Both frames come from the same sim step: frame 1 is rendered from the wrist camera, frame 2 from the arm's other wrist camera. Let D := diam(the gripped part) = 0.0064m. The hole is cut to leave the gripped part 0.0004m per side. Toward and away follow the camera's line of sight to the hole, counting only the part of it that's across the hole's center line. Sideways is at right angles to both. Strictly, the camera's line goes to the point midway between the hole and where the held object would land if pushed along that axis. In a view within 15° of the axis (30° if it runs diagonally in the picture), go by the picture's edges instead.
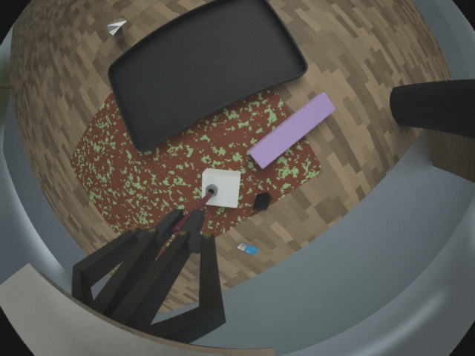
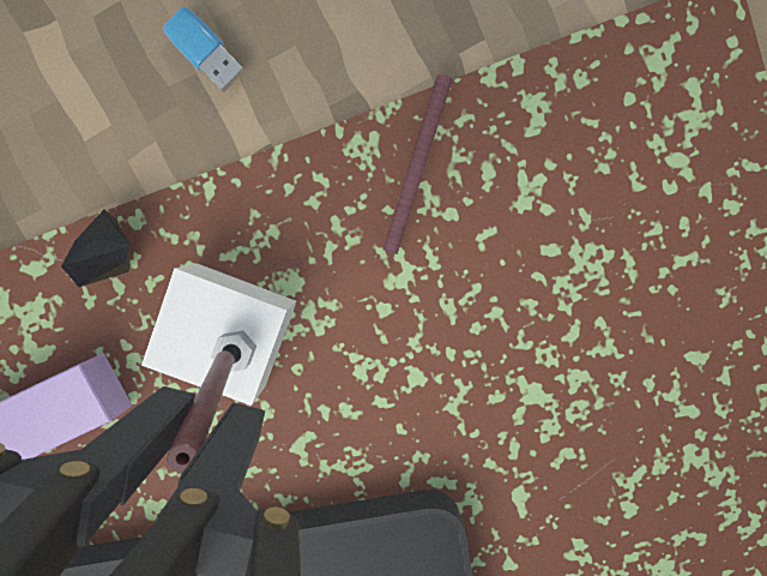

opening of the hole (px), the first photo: (211, 191)
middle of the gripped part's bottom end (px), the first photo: (209, 195)
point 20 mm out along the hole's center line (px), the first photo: (207, 199)
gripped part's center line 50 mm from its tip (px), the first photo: (188, 217)
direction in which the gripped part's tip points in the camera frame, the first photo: [0.18, -0.28, 0.94]
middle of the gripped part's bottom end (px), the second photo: (224, 360)
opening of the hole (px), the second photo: (231, 353)
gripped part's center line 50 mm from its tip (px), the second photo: (199, 418)
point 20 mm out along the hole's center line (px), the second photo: (214, 368)
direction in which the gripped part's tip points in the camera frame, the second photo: [-0.17, -0.16, 0.97]
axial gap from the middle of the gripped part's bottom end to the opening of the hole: 8.9 mm
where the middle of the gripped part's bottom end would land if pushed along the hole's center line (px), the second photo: (231, 353)
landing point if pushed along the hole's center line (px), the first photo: (210, 191)

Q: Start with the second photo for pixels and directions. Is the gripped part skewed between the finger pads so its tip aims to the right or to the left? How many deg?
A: left, 10°

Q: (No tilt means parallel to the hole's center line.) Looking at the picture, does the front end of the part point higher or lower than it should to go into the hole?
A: higher

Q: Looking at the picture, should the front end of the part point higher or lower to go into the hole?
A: lower

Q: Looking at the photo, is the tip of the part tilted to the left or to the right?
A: To the left.

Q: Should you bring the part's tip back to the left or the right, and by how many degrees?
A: The right, 9°

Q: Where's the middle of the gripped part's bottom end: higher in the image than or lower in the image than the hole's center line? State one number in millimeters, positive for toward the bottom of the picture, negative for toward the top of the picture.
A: 0.0

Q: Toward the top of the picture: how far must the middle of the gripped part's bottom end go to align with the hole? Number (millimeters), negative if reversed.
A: 0.0

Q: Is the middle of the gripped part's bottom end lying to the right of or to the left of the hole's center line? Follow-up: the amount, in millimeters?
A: right, 0.1 mm
